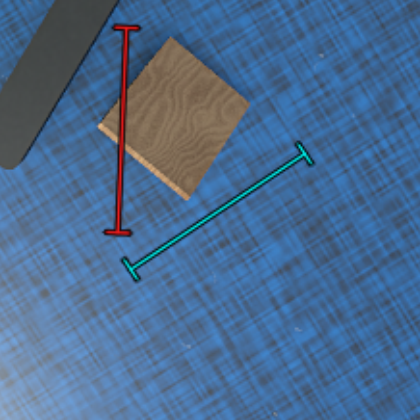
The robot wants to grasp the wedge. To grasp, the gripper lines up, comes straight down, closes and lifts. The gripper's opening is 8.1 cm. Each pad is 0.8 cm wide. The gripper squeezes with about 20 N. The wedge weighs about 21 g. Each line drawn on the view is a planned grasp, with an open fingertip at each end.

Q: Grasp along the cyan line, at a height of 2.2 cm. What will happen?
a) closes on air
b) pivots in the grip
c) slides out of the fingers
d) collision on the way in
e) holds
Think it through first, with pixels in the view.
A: Open fingertips: (130, 269) and (304, 153)
Way in: clear.
Between the pads: nothing. They close 0.9 cm to the side of it.
Answer: a
